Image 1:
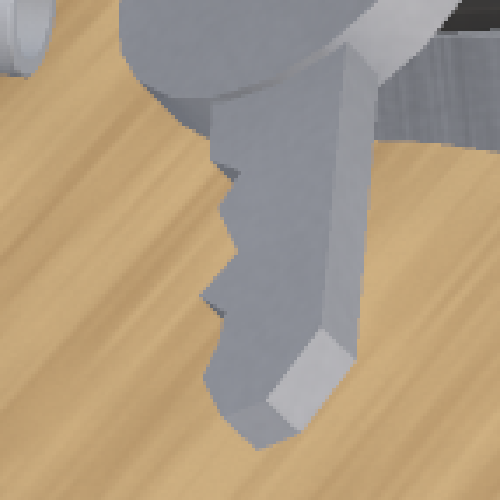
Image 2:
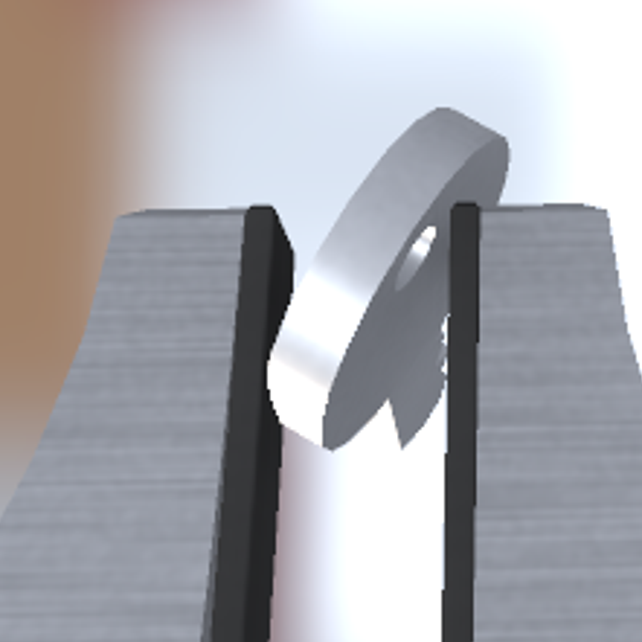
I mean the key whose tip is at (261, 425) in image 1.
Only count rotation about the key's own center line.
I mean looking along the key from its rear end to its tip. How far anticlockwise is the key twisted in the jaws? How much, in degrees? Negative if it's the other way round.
-30

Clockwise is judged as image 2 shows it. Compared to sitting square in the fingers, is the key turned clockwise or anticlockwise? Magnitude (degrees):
30° clockwise

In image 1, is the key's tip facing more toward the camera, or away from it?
Toward
